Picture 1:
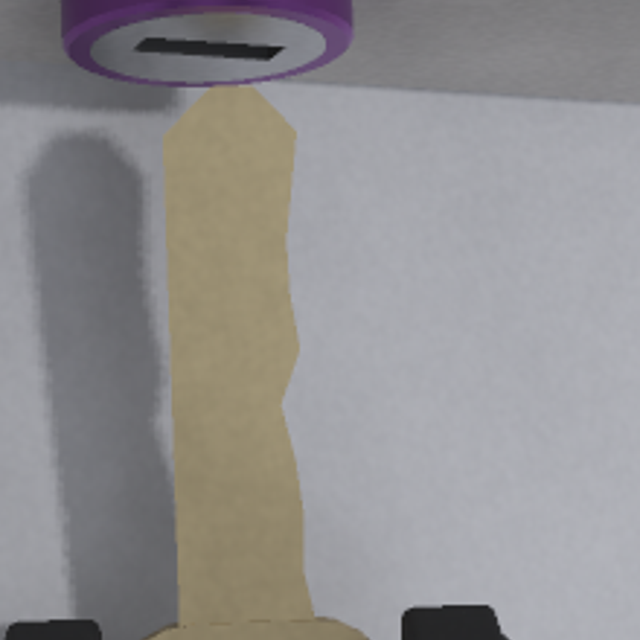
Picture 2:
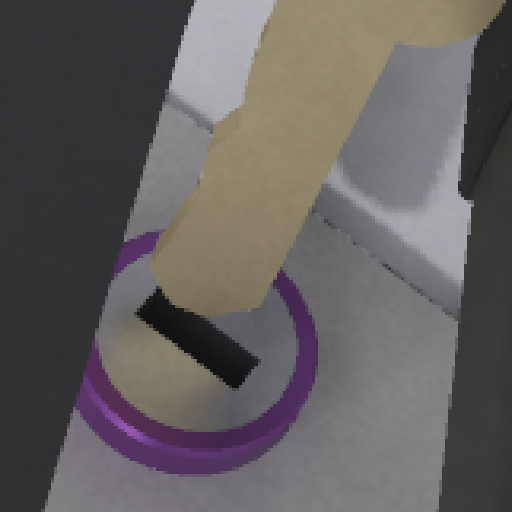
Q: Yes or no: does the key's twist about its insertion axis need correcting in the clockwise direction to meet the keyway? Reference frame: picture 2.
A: Yes
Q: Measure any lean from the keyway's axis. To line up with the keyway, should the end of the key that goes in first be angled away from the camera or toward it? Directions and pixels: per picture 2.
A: away
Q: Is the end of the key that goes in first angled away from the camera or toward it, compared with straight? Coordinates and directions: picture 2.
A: toward
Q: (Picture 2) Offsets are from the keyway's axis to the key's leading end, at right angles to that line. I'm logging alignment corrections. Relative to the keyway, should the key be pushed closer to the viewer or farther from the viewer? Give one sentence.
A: It should be pushed closer to the viewer.
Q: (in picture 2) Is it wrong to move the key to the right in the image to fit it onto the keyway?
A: No
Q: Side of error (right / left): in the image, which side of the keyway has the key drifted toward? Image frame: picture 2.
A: Left
